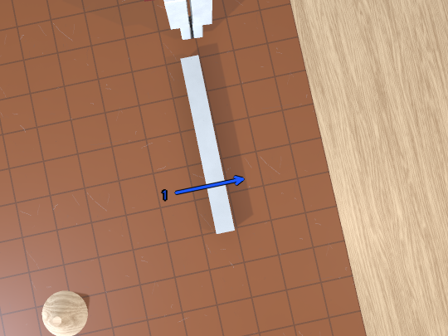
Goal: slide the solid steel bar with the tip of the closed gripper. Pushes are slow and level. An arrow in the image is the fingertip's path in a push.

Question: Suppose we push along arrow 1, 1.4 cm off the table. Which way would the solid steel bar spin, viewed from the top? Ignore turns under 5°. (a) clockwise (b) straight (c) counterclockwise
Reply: c
